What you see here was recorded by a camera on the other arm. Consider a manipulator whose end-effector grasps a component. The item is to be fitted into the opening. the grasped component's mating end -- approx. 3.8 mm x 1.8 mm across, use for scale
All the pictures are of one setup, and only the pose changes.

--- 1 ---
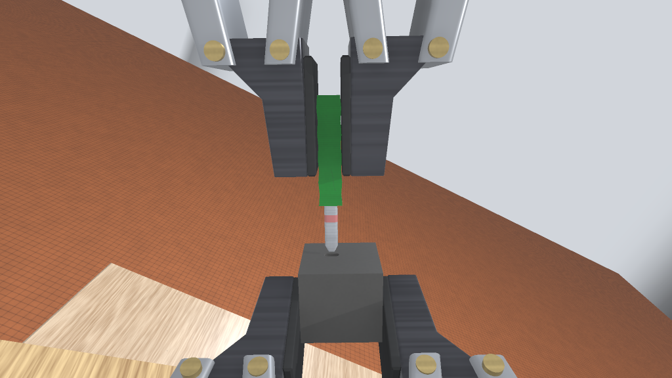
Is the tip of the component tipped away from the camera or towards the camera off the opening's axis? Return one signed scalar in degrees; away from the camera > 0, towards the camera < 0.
0
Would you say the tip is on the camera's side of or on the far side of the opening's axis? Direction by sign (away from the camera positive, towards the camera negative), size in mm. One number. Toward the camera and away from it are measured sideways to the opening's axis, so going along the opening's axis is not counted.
0.0
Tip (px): [331, 251]
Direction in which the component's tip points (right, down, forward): [0.01, 0.97, 0.25]
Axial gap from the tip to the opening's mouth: 1.2 mm

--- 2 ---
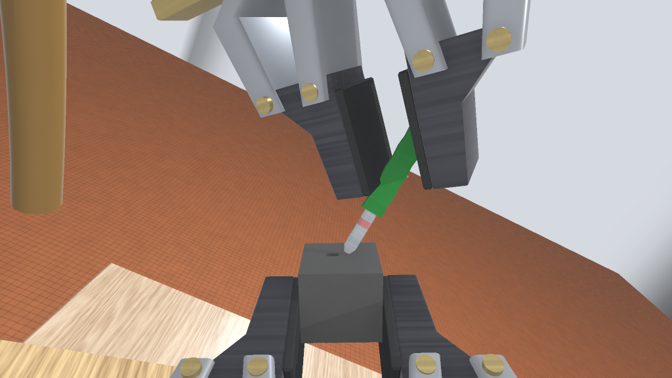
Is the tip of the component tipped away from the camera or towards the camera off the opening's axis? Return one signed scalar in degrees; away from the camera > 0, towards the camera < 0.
-5
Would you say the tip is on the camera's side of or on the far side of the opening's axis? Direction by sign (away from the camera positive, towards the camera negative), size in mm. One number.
0.1
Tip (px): [346, 252]
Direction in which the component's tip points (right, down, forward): [-0.50, 0.85, 0.14]
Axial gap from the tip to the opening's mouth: 0.6 mm
